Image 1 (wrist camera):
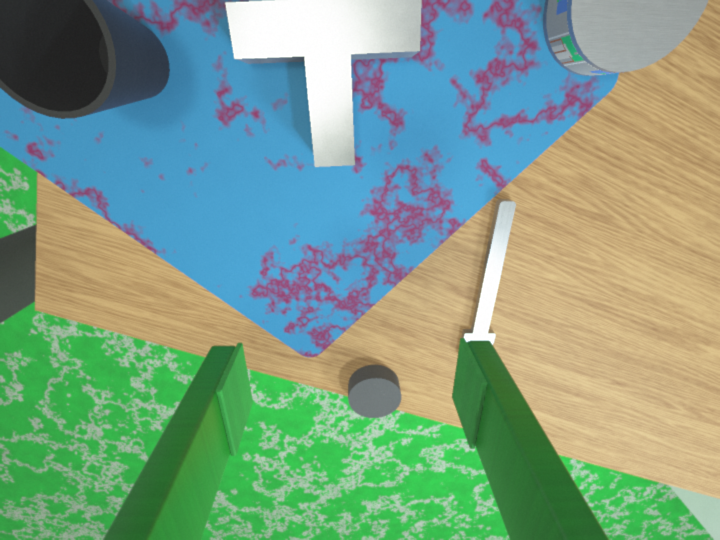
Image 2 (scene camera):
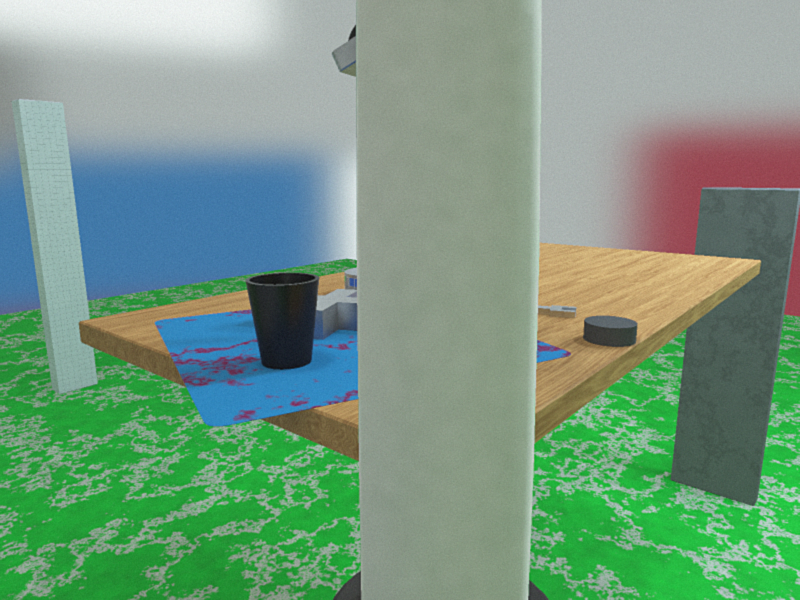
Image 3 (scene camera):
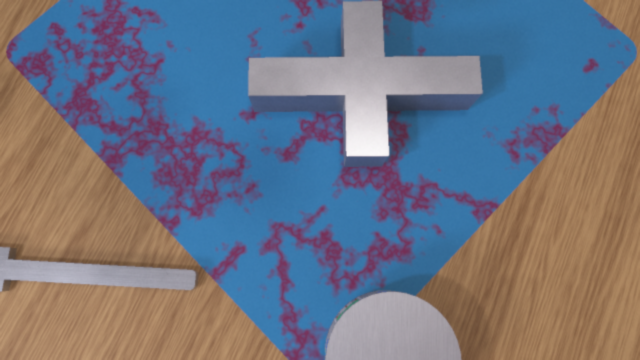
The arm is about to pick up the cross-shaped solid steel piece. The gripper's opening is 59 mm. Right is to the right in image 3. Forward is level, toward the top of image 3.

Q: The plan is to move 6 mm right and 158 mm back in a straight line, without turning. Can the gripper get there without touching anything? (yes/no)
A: yes
